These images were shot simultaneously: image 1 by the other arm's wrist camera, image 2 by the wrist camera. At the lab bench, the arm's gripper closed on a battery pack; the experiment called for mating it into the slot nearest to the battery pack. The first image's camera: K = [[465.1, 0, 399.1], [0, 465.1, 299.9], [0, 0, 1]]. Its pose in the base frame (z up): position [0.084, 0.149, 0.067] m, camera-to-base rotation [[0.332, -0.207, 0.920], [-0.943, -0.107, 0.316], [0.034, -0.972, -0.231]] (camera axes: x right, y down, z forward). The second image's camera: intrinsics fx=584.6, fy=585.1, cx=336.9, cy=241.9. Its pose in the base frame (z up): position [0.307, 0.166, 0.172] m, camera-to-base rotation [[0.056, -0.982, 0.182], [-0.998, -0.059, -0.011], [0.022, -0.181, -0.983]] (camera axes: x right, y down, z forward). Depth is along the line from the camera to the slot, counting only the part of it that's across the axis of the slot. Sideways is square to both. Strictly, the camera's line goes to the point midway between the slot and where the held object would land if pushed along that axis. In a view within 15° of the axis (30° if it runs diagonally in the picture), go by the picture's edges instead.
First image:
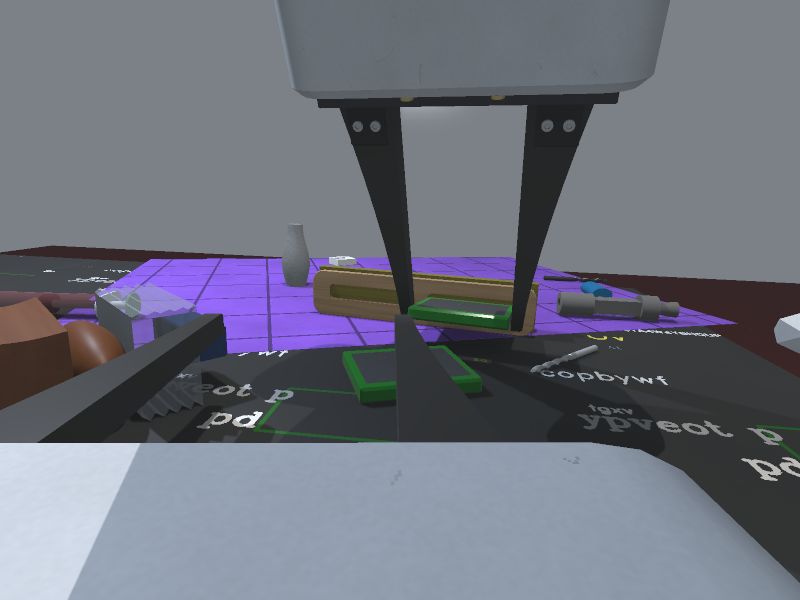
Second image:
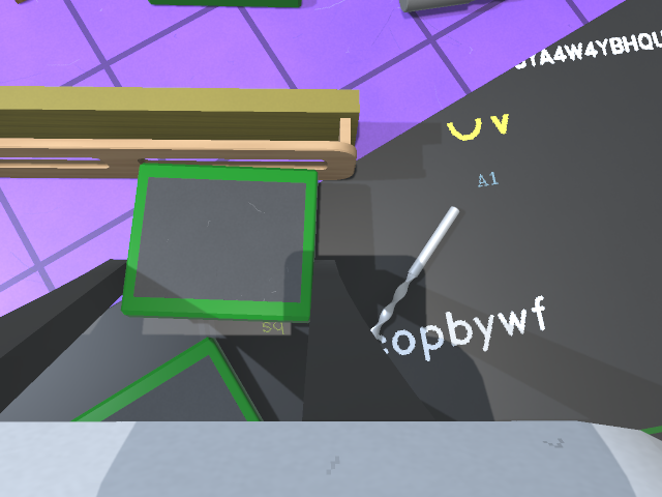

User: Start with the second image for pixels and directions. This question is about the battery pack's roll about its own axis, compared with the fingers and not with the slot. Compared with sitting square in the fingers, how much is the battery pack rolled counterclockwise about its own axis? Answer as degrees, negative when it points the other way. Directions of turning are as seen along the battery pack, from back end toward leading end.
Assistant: -0.1
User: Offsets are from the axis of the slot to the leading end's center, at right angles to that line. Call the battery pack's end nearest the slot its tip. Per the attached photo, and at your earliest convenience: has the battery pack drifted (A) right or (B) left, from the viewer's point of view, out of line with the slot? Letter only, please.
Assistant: B
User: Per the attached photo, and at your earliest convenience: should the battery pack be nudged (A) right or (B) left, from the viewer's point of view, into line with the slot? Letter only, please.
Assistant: A
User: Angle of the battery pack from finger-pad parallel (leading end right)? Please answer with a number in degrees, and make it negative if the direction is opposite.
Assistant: +1.8
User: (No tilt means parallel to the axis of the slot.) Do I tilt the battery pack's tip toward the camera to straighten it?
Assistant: Yes.
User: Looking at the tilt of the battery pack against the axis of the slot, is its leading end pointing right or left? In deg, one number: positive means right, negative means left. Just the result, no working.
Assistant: +2.6
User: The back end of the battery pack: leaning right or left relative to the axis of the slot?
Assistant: Left
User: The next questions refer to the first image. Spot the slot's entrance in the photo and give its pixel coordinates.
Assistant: (473, 305)
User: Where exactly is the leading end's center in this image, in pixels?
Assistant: (470, 306)
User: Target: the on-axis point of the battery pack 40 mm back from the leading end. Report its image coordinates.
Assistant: (458, 316)
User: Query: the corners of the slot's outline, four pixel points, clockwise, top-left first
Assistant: (428, 293), (521, 301), (519, 317), (427, 308)
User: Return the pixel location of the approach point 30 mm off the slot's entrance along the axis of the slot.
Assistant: (465, 317)
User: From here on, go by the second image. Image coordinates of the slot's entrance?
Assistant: (234, 164)
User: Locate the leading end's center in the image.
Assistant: (230, 168)
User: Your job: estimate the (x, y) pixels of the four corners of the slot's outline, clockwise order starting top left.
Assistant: (135, 158), (327, 160), (327, 170), (145, 168)
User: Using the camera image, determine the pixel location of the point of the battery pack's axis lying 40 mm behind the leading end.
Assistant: (219, 298)
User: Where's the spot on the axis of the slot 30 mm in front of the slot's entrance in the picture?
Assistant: (230, 261)
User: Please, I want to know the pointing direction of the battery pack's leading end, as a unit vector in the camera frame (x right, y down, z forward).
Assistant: [0.03, -0.96, 0.27]
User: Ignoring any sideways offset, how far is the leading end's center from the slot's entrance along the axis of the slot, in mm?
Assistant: 1.2 mm
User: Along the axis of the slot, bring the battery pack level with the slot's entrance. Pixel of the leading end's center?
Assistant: (230, 165)
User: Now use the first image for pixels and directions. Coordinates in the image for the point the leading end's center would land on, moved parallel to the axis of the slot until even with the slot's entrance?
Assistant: (471, 306)
